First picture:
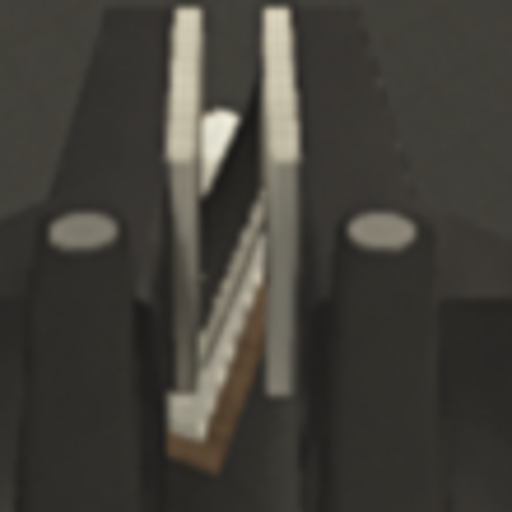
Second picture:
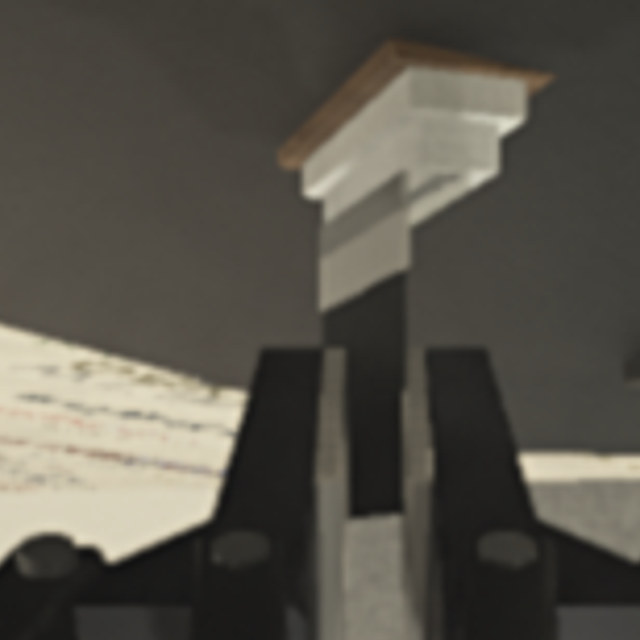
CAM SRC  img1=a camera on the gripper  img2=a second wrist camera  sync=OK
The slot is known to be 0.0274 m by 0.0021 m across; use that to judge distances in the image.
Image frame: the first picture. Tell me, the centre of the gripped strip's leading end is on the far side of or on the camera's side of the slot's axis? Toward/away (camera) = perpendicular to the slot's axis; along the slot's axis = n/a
Camera's side

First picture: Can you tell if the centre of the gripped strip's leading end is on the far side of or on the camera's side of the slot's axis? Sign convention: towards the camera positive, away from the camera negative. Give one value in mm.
3

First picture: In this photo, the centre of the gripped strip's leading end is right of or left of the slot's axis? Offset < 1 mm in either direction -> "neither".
Right

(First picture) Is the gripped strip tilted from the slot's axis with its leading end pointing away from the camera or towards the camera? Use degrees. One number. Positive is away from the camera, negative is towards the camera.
0.2

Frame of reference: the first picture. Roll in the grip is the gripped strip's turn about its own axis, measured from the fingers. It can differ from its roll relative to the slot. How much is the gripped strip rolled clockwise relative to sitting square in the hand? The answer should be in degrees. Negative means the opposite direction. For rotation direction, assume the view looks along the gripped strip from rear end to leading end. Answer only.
20.2
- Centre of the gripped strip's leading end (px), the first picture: (244,267)
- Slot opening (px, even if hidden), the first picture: (203,242)
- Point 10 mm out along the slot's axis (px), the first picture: (202,199)
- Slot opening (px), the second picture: (403,205)
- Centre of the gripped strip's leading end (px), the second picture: (361,200)
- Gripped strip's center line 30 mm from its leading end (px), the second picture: (361,476)
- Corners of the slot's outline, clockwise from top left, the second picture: (356,230), (439,174), (458,176), (372,232)
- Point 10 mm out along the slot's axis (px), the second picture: (402,295)
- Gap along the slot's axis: 0 mm
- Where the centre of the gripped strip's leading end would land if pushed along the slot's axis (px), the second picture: (361,198)
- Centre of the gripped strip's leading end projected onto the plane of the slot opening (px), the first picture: (244,268)
